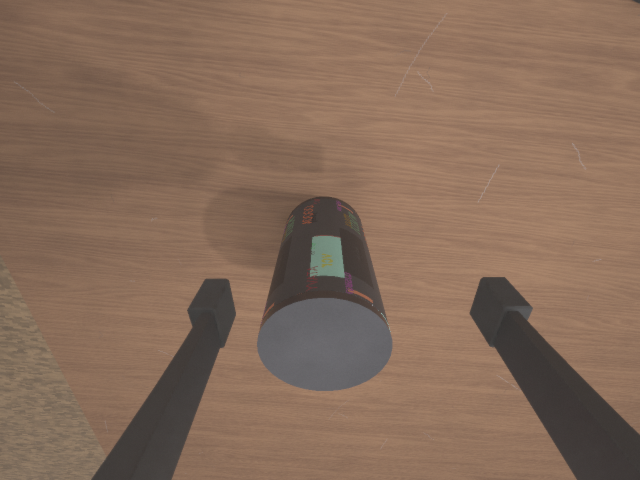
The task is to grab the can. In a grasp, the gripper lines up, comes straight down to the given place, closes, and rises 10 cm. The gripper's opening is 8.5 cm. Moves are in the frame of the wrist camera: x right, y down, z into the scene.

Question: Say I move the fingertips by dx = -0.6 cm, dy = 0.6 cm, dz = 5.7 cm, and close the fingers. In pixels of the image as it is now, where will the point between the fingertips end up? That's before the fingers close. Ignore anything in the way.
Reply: [329, 286]

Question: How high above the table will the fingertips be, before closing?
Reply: 9.2 cm

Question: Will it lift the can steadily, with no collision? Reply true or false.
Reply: true

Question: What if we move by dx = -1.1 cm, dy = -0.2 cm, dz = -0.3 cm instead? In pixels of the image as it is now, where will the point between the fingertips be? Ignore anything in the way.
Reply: [321, 292]
